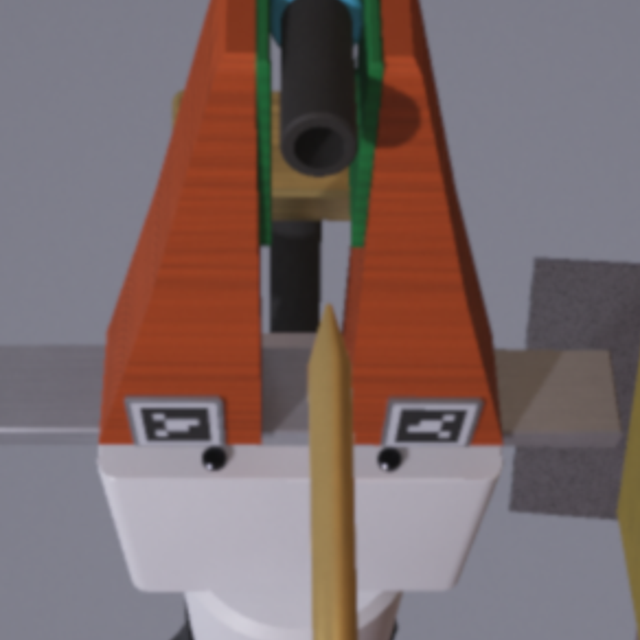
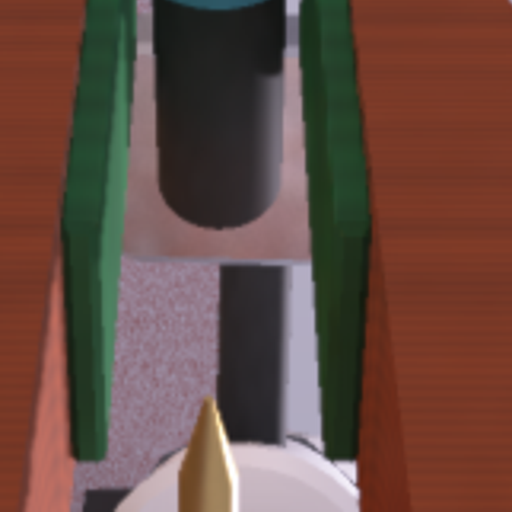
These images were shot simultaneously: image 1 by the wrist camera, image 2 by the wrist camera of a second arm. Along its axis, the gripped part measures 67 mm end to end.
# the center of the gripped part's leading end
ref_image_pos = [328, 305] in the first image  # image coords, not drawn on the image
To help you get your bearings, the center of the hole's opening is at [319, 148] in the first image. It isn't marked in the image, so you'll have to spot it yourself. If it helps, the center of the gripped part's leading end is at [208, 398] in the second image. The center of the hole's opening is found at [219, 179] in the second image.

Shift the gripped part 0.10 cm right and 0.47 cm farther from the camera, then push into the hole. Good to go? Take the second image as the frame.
Not yet. Swing the gripped part's rear end 19° farther from the camera, pivoting on its tip. Then make that move, and guide it straight in.
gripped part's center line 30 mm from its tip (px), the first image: [333, 567]
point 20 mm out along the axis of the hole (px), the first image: [321, 270]
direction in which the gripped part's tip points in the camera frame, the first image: [-0.02, -0.97, 0.23]
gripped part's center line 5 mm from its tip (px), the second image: [207, 451]
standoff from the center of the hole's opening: 2.07 cm
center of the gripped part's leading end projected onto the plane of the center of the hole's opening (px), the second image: [206, 233]
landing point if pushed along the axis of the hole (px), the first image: [325, 179]
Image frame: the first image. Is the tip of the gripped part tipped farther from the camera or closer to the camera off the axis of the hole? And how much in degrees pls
closer, 19°
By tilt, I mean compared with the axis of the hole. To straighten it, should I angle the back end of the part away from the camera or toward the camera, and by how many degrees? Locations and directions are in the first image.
Toward the camera, 19 degrees
